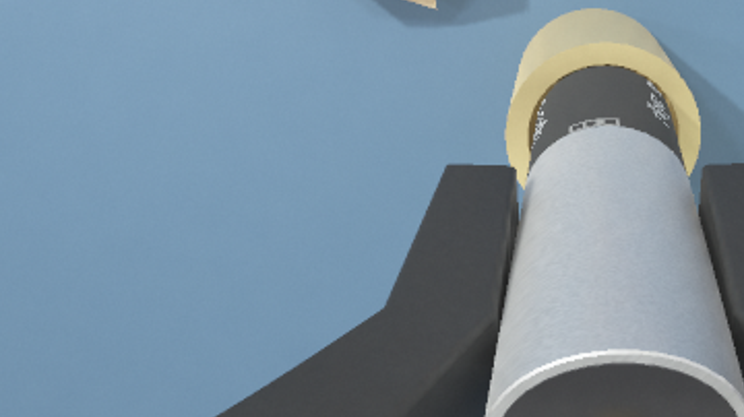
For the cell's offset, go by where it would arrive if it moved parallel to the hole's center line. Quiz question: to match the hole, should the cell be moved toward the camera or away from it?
Away from it
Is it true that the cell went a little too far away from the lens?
No
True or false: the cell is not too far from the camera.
True
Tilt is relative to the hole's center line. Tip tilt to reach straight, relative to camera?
5° away from the camera.
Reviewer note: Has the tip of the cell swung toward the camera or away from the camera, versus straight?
The tip has swung 5° toward the camera.
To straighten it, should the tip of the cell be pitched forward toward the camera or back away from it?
The tip should be pitched back away from the camera.
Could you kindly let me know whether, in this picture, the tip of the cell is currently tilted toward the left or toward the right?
The tip is tilted toward the right.
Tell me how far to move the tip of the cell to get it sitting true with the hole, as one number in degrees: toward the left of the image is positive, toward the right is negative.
3°
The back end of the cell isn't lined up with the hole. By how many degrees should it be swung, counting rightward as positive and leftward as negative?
+3°
